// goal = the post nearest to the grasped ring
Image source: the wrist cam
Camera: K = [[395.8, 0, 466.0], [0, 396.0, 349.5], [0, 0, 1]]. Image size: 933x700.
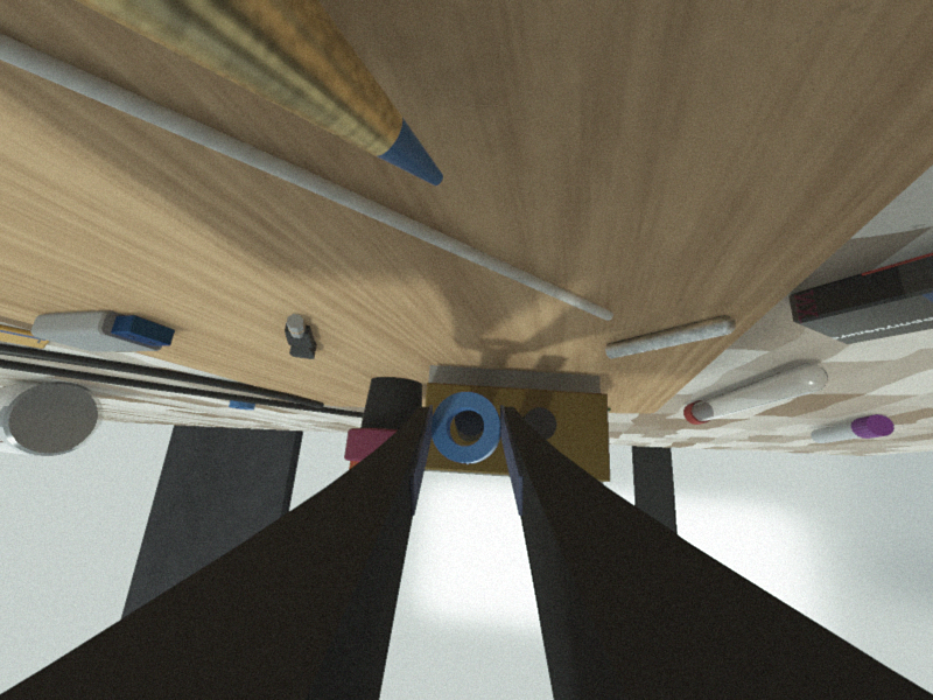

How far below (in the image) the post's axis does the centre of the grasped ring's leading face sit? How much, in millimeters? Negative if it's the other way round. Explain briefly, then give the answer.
Leading end at [468, 428], post at [470, 419]
Gap along the axis ≈ 8.4 mm
Pushed straight on, it lands at [468, 431]
Its miss has a component of 12.2 px toward the bottom of the picture
Scale that way ≈ 3.37 px/mm
Offset = 12.2 / 3.37 = 3.6 mm
Final answer: +3.6

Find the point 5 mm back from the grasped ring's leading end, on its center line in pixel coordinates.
[465, 426]

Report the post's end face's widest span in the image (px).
33 px

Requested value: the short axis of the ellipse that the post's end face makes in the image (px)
32 px

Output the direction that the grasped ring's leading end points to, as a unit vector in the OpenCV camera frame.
[0.17, 0.30, 0.94]

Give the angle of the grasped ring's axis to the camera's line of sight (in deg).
12 deg
